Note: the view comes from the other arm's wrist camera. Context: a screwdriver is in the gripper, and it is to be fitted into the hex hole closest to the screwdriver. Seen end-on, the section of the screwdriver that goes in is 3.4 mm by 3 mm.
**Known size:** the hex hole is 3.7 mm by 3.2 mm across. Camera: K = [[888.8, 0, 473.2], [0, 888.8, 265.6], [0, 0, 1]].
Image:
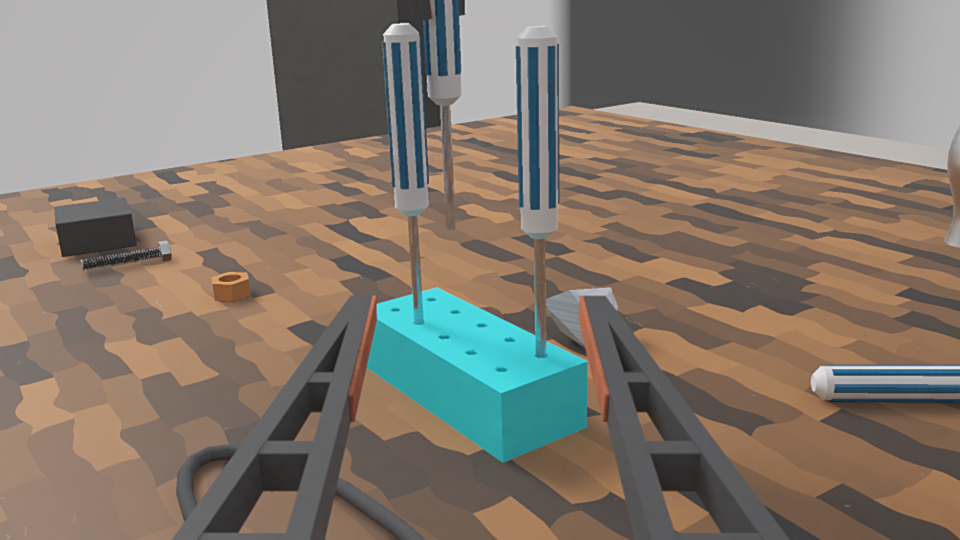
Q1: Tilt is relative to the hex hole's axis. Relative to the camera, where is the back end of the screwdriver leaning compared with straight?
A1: Toward the camera
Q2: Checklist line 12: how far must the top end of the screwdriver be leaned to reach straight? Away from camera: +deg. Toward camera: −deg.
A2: 2°
